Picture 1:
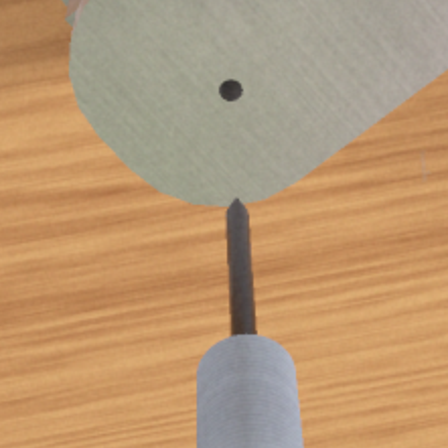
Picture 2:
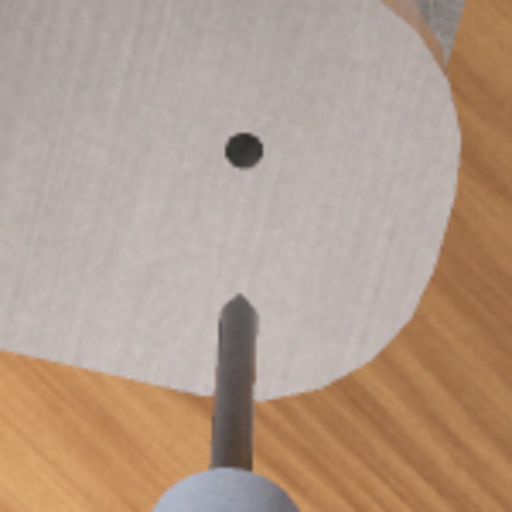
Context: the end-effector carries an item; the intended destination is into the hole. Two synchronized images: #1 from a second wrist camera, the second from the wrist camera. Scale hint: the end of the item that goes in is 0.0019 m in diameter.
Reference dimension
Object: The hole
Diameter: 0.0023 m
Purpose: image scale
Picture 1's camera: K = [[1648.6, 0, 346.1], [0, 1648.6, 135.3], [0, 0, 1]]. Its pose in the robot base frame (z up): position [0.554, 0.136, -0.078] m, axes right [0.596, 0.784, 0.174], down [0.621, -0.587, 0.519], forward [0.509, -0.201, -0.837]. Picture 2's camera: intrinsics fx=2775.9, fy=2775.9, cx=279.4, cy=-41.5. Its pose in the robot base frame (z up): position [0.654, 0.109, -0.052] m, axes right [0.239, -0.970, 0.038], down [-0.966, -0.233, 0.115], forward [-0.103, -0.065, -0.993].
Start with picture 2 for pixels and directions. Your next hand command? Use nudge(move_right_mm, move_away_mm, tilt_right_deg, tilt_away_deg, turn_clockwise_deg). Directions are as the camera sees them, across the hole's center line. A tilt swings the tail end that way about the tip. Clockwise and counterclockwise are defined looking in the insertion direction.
nudge(0.0, 0.2, 0, 0, 0)
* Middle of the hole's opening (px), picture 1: [230, 90]
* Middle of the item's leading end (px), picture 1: [236, 198]
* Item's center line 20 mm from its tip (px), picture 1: [243, 320]
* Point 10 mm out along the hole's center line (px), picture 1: [232, 133]
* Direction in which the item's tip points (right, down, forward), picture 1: [-0.09, -0.41, 0.91]
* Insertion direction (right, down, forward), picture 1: [-0.08, -0.42, 0.91]
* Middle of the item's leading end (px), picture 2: [239, 295]
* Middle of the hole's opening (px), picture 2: [244, 150]
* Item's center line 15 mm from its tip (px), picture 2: [233, 417]
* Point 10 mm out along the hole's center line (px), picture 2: [241, 209]
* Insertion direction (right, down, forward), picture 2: [0.00, -0.27, 0.96]
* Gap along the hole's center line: 23.1 mm
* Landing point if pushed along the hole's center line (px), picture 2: [244, 148]
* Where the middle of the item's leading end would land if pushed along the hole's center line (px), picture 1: [232, 91]
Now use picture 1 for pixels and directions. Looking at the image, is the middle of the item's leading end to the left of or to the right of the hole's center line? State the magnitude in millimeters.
Right, 0.1 mm
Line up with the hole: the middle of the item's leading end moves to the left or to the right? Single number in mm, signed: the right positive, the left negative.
-0.1
